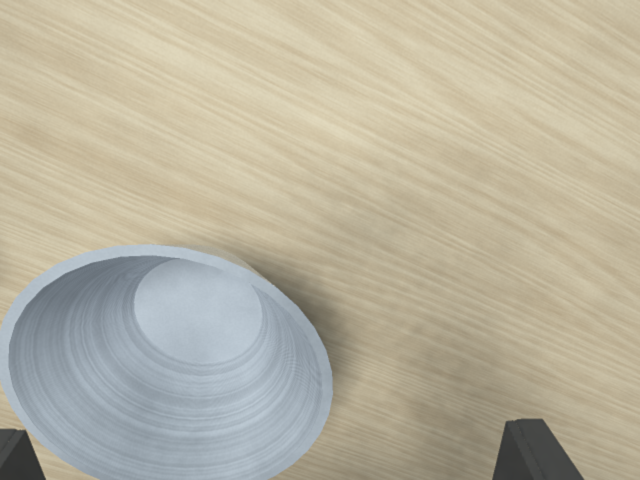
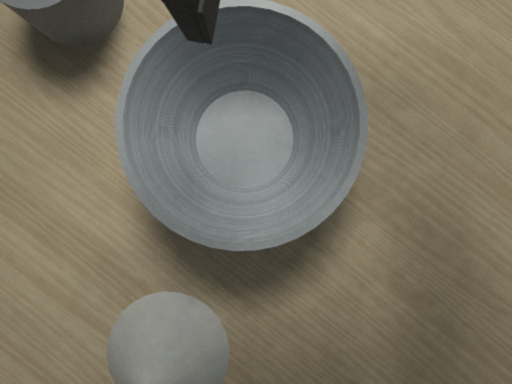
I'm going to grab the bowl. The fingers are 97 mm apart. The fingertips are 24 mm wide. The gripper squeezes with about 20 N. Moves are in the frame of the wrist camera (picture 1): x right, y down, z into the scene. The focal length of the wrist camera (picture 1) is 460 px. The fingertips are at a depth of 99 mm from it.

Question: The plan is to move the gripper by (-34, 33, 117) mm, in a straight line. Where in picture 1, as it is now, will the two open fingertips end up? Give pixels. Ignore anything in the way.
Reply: (121, 415) and (328, 411)

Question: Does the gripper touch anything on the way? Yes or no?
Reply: Yes

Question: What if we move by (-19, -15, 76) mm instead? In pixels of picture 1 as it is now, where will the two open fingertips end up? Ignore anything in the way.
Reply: (114, 329) and (369, 325)

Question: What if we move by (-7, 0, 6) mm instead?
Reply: (29, 453) and (454, 445)

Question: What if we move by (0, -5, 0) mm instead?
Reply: (43, 443) and (495, 434)
